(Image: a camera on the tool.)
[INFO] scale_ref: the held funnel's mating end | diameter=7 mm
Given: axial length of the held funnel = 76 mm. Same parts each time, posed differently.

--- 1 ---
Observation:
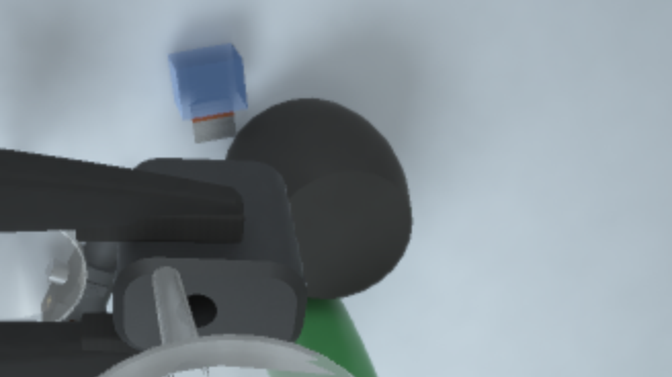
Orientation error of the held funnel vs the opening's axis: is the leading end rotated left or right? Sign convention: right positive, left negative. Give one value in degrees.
-7

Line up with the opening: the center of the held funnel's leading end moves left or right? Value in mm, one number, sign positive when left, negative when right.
-6.2

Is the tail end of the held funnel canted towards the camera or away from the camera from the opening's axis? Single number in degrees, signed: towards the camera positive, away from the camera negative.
5

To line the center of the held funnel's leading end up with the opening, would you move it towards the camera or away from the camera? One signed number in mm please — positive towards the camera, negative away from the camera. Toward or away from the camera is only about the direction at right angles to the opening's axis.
-11.0
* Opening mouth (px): [196, 311]

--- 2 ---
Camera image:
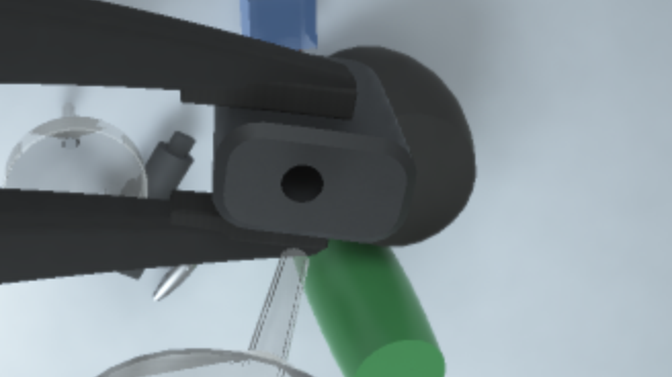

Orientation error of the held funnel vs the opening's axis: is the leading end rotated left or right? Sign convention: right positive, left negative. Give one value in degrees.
11

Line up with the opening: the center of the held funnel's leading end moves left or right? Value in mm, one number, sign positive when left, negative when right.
-3.5

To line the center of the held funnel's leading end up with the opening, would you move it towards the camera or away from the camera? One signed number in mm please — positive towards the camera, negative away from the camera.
10.3
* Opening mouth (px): [302, 183]

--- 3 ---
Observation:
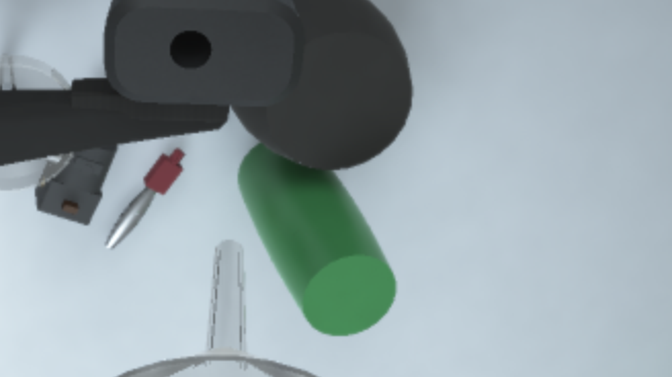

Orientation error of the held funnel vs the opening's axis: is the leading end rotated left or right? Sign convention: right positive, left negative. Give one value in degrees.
3

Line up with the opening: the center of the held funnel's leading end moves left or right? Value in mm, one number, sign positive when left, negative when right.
5.2

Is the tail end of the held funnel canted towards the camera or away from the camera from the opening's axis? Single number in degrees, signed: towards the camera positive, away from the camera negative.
-1

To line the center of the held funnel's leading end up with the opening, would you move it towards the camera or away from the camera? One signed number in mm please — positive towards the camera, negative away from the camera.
32.5
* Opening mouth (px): [190, 49]
